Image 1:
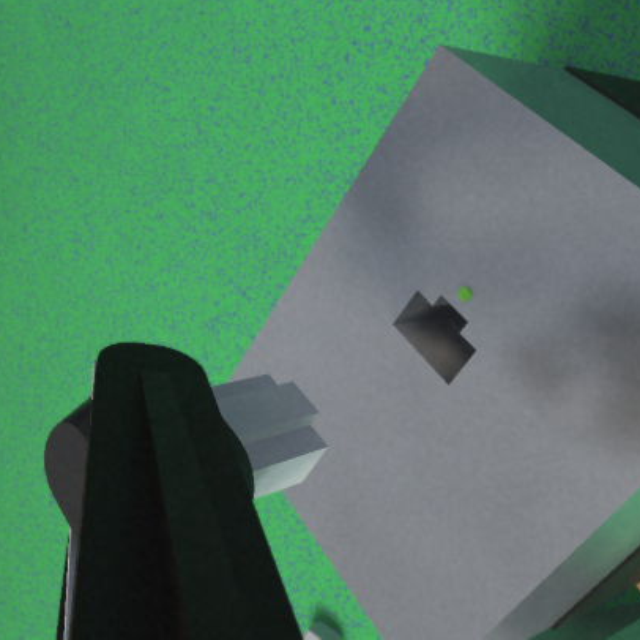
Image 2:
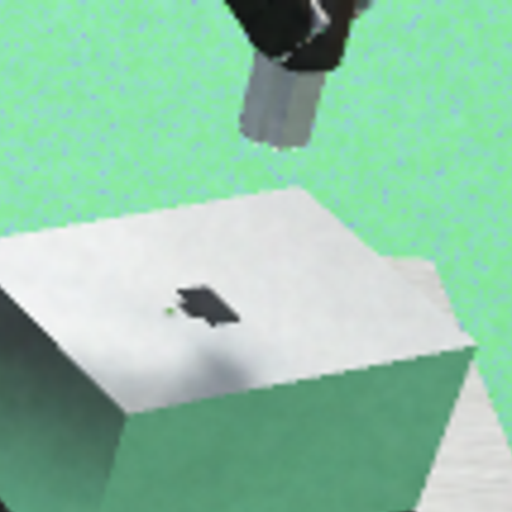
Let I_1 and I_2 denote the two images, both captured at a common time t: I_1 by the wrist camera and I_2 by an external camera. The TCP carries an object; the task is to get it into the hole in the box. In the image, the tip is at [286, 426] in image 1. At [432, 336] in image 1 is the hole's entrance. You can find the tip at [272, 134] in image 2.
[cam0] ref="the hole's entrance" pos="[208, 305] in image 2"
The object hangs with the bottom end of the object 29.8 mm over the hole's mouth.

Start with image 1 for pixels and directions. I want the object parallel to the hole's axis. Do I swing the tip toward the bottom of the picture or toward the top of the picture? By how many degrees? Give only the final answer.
2.8 degrees down

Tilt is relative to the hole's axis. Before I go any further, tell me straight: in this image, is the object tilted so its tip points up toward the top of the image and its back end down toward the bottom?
Yes

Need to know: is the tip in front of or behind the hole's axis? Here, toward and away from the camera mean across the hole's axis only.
Behind

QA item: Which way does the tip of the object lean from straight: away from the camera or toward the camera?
The tip leans 2.6° away from the camera.

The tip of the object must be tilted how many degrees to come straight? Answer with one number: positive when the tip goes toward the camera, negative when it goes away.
+2.6°
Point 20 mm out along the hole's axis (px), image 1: [341, 349]
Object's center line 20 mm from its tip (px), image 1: [167, 460]
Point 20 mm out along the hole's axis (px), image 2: [239, 205]
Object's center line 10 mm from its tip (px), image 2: [286, 79]
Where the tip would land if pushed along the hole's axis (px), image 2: [226, 284]
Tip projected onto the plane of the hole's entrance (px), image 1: [429, 397]
